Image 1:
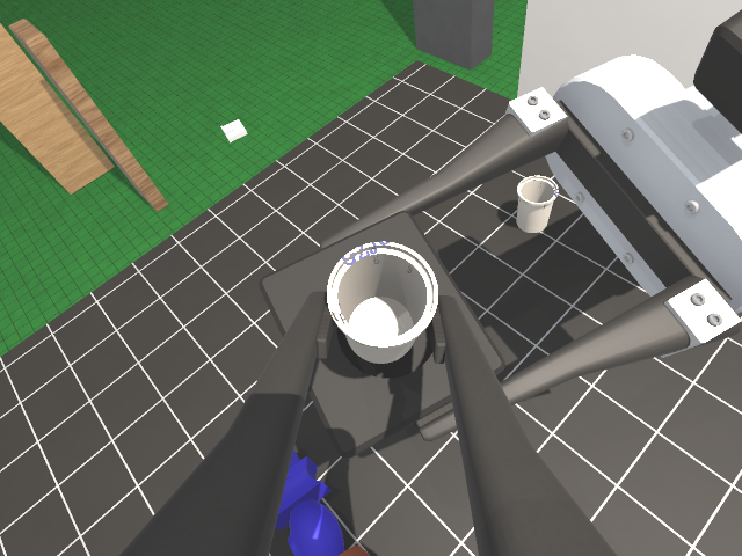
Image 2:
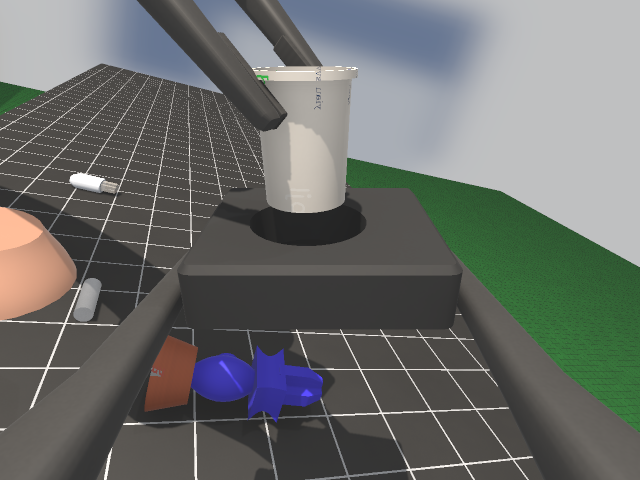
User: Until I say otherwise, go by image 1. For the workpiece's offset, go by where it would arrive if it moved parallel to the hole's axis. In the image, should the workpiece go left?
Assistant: No
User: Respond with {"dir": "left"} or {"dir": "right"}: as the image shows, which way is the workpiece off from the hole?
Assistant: {"dir": "left"}
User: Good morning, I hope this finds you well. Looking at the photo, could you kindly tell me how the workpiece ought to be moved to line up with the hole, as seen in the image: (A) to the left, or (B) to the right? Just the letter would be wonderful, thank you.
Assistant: B
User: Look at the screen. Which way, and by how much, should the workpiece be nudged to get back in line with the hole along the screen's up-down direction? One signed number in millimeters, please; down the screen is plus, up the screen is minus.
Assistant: -2 mm
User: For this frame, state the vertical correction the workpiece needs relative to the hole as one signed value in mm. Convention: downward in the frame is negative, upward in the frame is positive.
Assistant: +2 mm
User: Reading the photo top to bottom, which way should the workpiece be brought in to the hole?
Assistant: Toward the top
